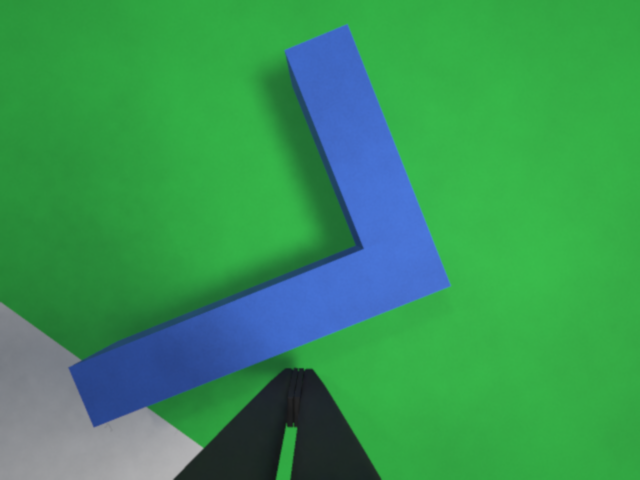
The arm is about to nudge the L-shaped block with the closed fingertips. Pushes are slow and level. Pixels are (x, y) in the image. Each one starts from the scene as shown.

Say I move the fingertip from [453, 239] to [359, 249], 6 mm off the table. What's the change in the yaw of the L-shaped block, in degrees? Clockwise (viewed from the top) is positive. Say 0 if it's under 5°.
0

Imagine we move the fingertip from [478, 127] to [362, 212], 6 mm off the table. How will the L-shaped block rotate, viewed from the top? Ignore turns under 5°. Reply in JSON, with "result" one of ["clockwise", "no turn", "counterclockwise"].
{"result": "no turn"}

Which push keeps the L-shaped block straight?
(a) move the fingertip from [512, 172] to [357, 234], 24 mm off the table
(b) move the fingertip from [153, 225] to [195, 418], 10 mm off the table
(a)

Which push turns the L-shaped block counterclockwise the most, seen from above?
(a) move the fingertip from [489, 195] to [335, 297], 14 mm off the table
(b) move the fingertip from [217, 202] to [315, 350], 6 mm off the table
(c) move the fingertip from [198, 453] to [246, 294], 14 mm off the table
(b)
